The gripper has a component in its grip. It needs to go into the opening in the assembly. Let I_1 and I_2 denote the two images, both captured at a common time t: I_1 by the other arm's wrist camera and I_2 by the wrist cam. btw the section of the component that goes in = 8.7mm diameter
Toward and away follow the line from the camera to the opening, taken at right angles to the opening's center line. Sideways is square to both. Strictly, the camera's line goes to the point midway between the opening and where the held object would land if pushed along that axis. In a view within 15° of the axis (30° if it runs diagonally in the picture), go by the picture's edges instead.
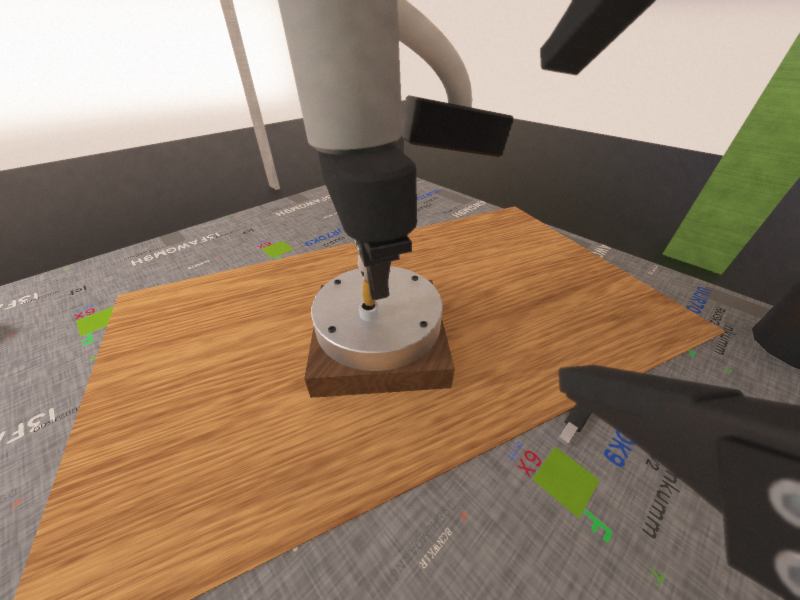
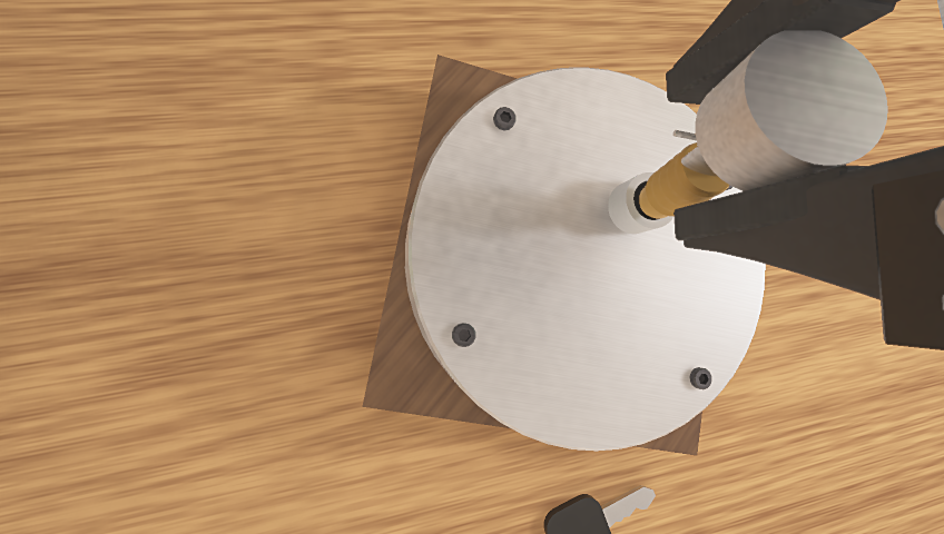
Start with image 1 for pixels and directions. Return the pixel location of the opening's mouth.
[368, 305]
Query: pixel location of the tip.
[369, 302]
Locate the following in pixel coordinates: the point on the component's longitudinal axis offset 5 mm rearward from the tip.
[369, 297]
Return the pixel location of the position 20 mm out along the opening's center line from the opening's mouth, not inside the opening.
[366, 283]
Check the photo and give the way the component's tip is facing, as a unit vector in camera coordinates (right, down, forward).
[-0.15, 0.71, 0.68]
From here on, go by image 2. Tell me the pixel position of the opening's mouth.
[652, 200]
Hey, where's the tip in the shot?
[654, 203]
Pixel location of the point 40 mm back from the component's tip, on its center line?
[786, 114]
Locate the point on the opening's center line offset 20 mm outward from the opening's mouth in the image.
[713, 176]
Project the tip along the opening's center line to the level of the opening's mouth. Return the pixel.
[648, 204]
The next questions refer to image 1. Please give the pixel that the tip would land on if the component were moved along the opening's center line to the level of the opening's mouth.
[369, 304]
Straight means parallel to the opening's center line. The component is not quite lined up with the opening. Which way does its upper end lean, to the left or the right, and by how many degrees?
To the right, 8°
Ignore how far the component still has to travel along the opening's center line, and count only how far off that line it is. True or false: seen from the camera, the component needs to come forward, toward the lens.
True
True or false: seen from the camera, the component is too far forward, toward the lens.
False
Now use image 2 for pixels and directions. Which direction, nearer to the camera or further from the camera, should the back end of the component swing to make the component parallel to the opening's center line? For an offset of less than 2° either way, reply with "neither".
further
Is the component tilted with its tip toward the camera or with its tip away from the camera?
It's tilted 5° with its tip away from the camera.
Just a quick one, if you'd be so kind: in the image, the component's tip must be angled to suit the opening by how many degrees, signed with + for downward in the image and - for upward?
-8°
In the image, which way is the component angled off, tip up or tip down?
Tip down
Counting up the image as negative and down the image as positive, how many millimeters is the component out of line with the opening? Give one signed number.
+0.8 mm
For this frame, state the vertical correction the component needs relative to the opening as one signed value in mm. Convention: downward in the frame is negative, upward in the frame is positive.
+0.8 mm
